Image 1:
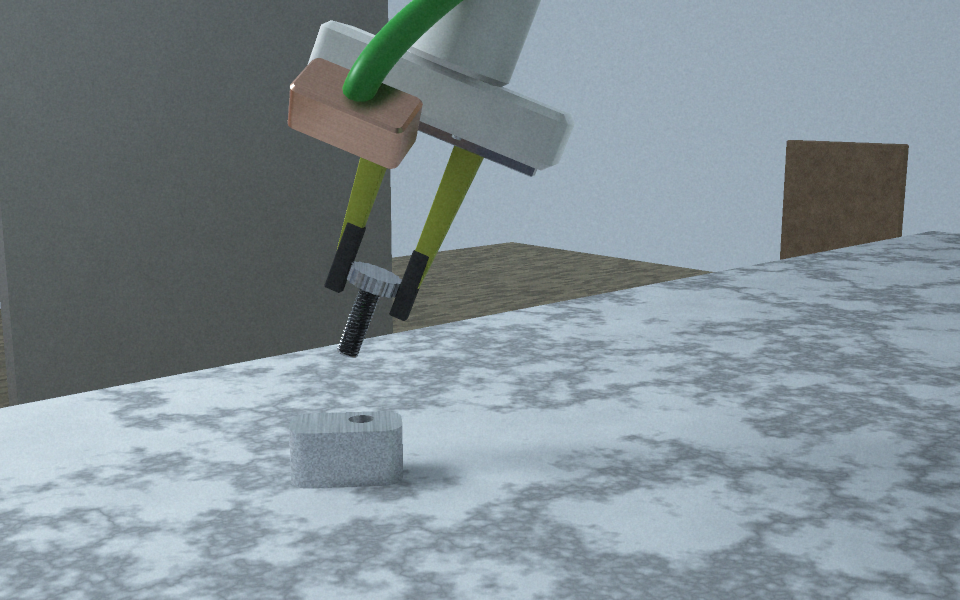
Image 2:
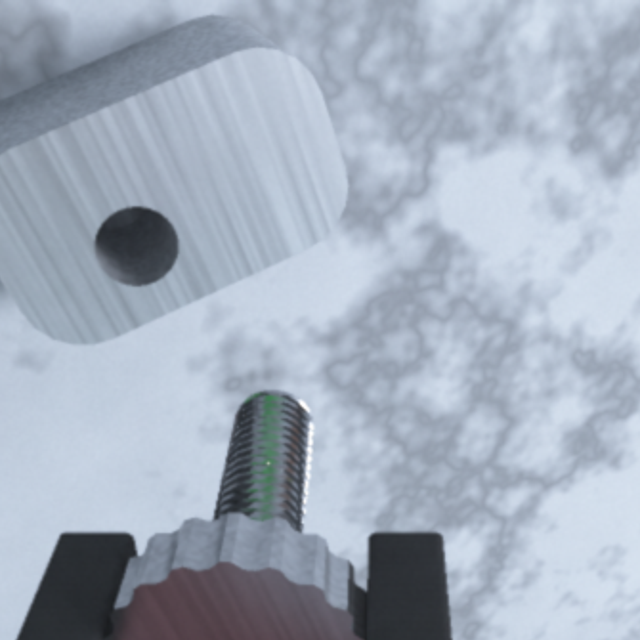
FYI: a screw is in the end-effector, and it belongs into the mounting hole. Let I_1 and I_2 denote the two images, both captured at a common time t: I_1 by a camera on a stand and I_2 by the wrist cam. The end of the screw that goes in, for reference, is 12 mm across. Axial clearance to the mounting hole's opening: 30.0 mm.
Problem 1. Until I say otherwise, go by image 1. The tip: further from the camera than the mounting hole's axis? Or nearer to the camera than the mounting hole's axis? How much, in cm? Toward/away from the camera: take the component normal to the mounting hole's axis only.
further, 2.1 cm
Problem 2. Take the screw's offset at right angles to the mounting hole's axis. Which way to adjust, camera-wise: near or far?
Near.
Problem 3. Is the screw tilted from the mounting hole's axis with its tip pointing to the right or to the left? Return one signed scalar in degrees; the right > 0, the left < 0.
-21
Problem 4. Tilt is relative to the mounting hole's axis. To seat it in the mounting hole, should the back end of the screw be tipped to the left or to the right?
left
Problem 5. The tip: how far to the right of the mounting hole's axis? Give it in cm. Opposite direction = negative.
-0.7
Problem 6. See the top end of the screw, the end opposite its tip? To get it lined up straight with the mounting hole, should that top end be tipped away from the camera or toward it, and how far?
Away from the camera, 6 degrees.
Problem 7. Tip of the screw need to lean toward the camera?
Yes
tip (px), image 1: (347, 353)
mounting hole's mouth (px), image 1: (361, 418)
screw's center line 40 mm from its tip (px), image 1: (372, 285)
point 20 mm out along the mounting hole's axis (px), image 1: (360, 381)
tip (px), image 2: (274, 420)
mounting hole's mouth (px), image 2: (137, 247)
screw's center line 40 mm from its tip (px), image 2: (244, 612)
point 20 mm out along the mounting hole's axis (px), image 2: (160, 297)
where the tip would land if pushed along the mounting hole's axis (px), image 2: (226, 334)
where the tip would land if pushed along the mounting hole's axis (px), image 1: (348, 407)
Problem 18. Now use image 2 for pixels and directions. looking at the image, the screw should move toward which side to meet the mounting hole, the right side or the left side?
the left side
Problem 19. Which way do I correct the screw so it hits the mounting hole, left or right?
left
